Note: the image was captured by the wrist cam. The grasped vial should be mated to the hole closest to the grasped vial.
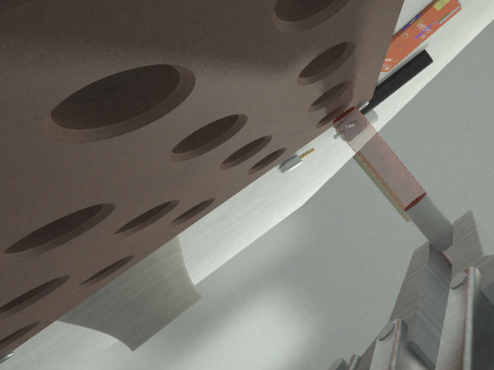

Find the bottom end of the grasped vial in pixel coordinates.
[343, 114]
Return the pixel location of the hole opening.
[332, 115]
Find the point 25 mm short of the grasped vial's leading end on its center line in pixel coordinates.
[391, 173]
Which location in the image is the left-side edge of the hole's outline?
[318, 126]
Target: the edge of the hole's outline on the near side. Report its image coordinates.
[330, 113]
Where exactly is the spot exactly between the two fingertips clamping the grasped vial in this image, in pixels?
[458, 250]
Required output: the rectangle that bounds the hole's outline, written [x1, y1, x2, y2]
[317, 105, 346, 126]
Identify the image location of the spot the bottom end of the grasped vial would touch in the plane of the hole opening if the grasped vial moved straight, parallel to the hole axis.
[339, 110]
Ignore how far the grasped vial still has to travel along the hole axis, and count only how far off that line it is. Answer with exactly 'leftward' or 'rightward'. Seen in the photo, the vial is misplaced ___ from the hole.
rightward
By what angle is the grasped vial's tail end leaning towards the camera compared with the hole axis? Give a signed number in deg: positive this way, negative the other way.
0
